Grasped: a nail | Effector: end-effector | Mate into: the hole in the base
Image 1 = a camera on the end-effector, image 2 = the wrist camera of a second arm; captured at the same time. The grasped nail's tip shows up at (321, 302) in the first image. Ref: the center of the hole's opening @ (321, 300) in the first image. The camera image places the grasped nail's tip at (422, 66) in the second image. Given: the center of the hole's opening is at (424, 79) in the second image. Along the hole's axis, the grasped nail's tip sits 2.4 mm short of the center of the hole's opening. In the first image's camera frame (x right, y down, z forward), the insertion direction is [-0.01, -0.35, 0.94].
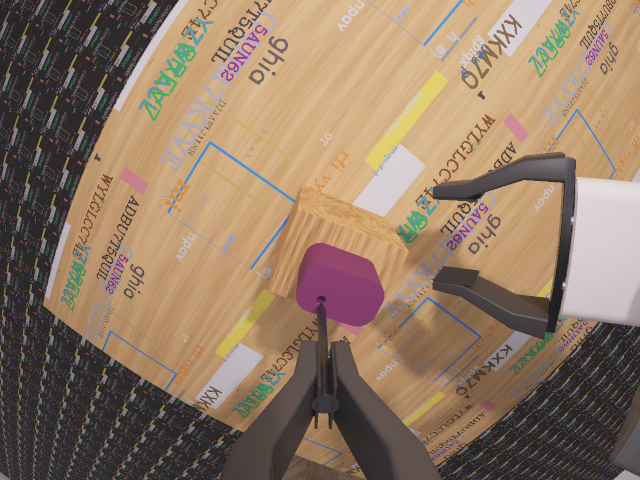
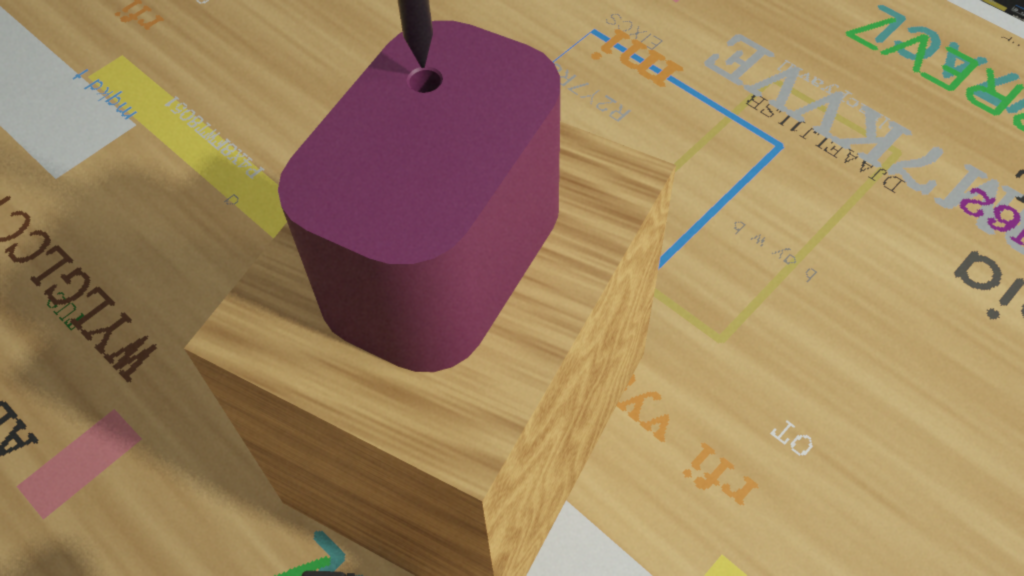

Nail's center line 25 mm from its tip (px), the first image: (322, 333)
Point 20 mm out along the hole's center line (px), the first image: (322, 323)
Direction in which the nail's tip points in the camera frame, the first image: [-0.01, -0.35, 0.94]
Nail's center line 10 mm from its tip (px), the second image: (414, 10)
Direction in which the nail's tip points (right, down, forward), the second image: [0.03, 0.54, 0.84]
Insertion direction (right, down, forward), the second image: [0.03, 0.54, 0.84]
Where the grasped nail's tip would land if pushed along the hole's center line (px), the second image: (424, 79)
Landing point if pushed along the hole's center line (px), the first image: (320, 300)

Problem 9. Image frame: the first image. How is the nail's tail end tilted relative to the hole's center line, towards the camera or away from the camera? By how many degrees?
0 deg

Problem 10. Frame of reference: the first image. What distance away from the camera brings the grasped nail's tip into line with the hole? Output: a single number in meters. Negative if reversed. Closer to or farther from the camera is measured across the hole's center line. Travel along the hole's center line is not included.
0.0000
